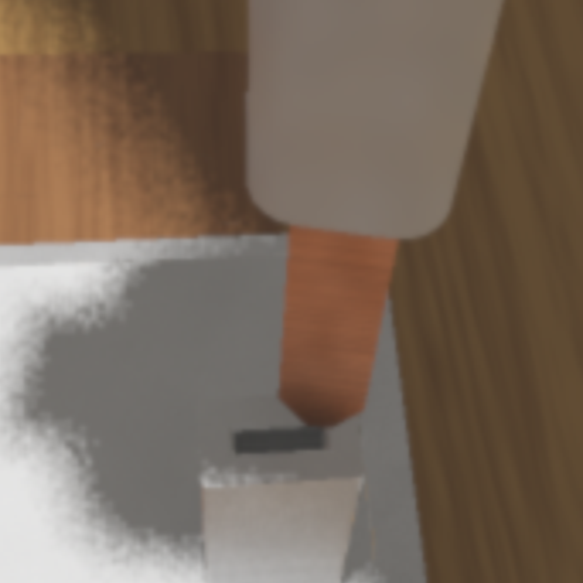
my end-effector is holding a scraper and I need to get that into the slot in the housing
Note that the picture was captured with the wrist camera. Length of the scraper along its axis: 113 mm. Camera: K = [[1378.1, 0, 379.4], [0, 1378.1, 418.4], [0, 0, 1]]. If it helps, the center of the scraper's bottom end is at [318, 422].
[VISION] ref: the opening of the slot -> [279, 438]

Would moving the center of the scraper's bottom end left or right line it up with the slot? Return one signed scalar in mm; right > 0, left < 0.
-4.8

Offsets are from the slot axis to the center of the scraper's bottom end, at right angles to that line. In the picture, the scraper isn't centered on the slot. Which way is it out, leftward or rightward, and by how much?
Rightward, 4.8 mm

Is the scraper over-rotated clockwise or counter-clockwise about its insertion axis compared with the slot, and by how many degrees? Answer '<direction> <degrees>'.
clockwise 12

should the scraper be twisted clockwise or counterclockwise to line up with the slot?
counterclockwise

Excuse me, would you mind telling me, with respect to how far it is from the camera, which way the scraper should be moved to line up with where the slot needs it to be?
Nearer the camera

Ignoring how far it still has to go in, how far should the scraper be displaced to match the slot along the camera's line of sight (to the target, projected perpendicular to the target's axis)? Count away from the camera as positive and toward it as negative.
-2.7 mm
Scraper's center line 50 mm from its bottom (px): [347, 208]
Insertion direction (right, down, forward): [-0.10, 0.42, 0.90]
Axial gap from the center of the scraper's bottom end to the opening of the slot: 0.2 mm
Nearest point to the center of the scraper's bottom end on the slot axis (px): [279, 437]
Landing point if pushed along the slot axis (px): [318, 423]
